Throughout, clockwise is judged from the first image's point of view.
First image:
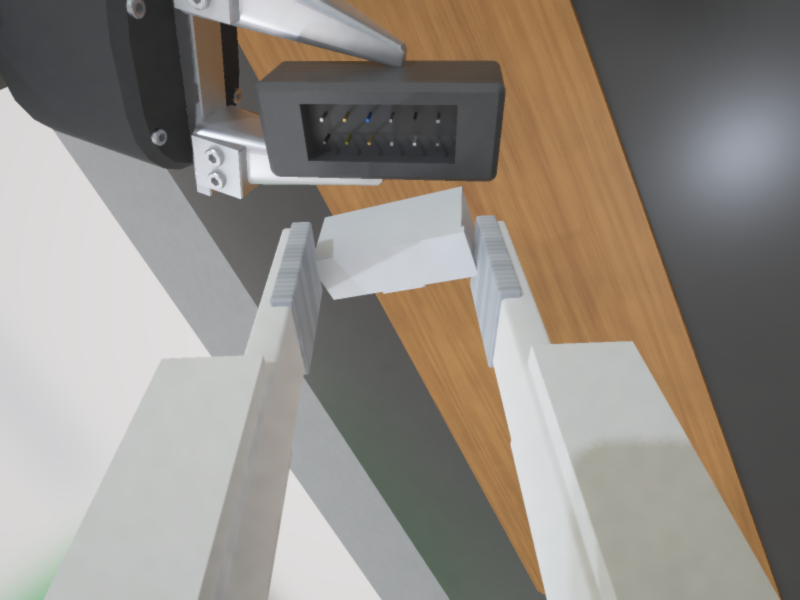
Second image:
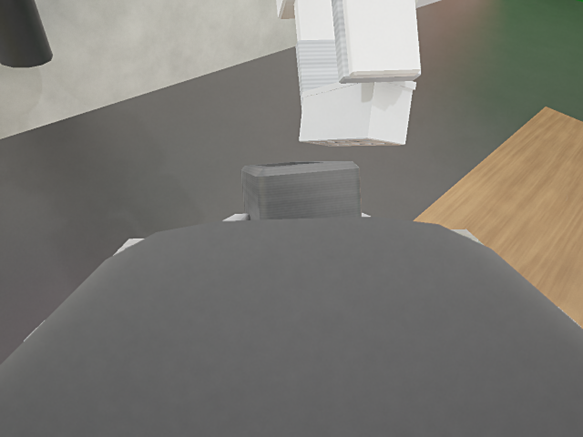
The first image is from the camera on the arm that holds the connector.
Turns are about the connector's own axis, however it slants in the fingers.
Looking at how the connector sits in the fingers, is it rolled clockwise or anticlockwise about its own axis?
anticlockwise
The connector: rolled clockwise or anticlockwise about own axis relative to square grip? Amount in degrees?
18.5 degrees anticlockwise
